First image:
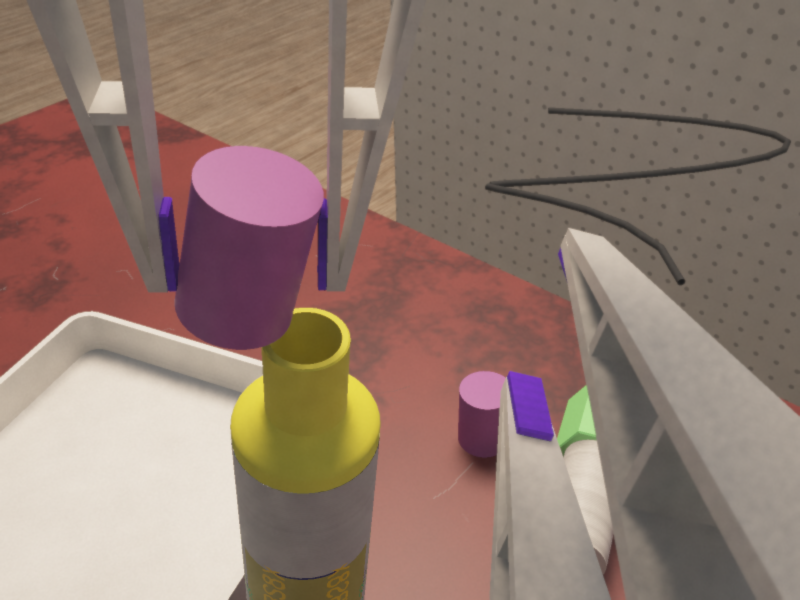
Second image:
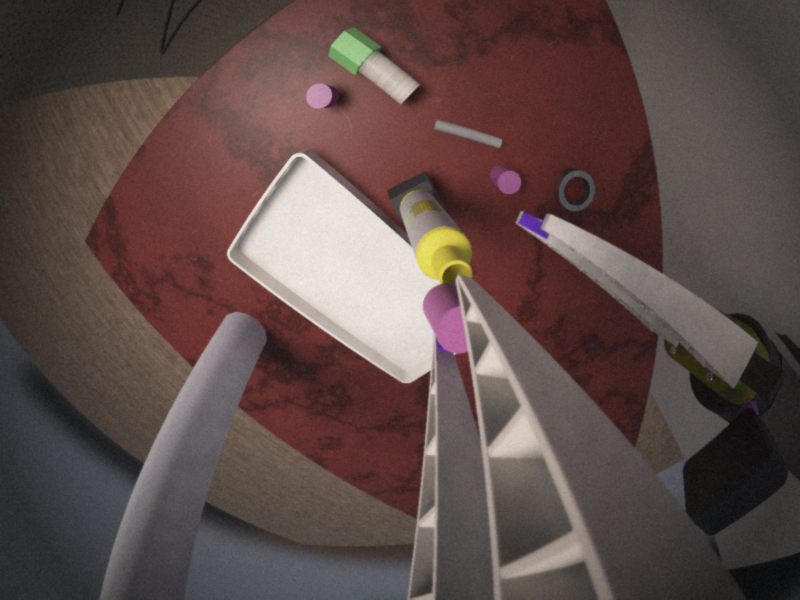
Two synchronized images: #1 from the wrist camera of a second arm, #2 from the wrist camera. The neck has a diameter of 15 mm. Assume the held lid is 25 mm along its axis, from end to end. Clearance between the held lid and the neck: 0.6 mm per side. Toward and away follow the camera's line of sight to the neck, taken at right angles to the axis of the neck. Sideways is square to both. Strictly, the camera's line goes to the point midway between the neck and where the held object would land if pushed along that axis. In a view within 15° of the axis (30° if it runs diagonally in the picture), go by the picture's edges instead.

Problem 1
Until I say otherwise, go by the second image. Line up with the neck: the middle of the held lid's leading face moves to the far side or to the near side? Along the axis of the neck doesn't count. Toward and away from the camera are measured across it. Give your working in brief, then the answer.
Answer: The second image: leading end at (444, 304), neck at (456, 276)
The first image: leading end at (234, 308), neck at (305, 337)
Let g be the gap along the axis, d the offset away from the second image's camera, and s the offset to the right in the second image
s ≈ -9.5 mm
In the second image it looks 8.1 mm out along the axis: 0.52 g + 0.85 d + 0.06 s = 8.1
In the first image it looks 4.9 mm out along the axis: 0.69 g - 0.48 d - 0.54 s = 4.9
Solving: g = 4.7 mm, d = 7.3 mm
Final answer: Near side
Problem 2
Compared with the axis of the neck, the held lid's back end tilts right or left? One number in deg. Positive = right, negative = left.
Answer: 7
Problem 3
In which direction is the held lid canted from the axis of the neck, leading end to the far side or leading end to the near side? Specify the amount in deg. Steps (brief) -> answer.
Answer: If it were straight, the held lid would be seen about 35° from end-on
It's seen about 27° from end-on
Its back end leans 35 - 27 = 8° to the near side, so its leading end points to the far side
Final answer: 8° to the far side
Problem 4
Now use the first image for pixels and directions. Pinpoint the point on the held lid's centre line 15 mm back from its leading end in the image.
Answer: (248, 239)
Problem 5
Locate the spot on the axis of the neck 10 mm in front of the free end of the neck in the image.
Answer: (305, 294)
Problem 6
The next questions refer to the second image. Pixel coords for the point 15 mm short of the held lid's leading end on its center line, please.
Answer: (454, 318)
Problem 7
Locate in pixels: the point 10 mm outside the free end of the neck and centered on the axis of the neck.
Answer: (462, 288)
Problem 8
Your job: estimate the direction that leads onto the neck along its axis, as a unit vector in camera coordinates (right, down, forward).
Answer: [-0.09, -0.53, 0.85]
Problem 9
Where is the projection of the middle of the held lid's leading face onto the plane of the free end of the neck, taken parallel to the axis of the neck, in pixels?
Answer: (442, 298)
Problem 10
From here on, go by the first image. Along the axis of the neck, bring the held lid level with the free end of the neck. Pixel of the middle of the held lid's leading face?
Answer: (235, 328)
